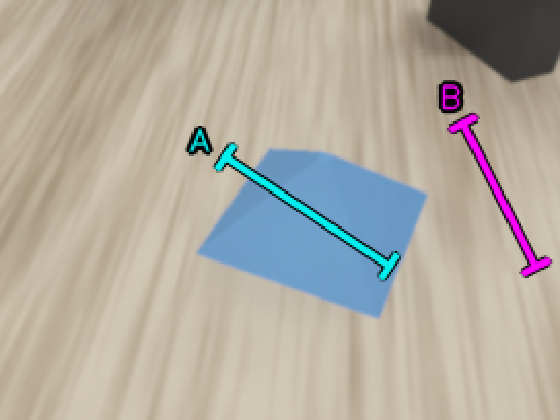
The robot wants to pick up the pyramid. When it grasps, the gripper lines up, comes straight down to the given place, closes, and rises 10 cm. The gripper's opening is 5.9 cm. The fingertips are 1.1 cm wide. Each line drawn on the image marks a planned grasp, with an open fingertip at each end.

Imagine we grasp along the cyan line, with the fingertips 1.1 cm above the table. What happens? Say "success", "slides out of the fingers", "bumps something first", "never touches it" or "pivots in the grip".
slides out of the fingers
